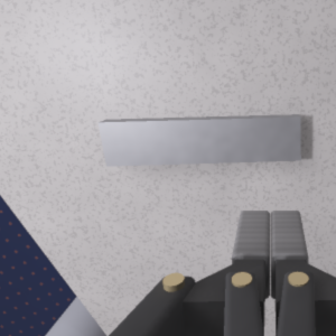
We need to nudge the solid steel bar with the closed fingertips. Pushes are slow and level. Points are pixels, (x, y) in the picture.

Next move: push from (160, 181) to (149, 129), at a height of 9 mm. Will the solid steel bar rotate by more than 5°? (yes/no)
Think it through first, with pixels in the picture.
In the picture, it goes mostly up.
The center of mass is at (203, 140).
The push's line passes left of the center of mass.
Pushing up, left of the center of mass, turns it clockwise.
Answer: yes
